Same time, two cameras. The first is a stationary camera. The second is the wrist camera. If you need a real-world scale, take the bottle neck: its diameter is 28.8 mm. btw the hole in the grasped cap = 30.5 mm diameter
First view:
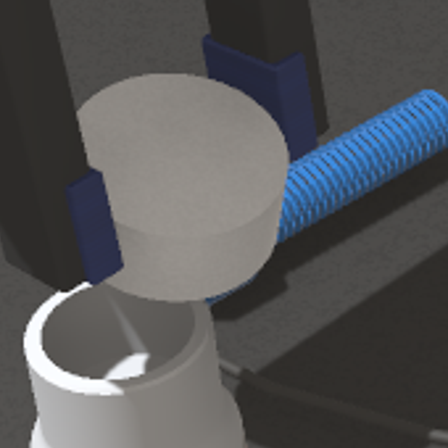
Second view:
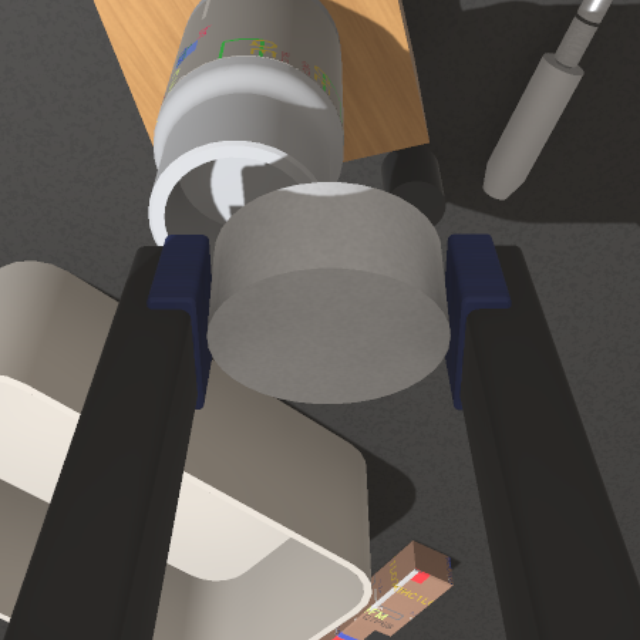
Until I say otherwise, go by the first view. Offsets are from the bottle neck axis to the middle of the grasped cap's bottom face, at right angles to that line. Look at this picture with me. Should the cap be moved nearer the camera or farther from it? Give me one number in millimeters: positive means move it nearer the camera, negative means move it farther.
+9.4 mm
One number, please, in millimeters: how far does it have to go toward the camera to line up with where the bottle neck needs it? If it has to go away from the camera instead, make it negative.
+9.4 mm
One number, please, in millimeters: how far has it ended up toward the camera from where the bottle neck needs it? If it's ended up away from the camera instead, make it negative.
-9.4 mm
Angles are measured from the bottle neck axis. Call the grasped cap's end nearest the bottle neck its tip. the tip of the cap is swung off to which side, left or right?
left
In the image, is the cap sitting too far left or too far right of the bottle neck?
Right
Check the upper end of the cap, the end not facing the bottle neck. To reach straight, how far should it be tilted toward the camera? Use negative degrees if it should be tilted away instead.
-13°
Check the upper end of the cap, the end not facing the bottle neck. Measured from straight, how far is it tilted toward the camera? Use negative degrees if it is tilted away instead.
13°
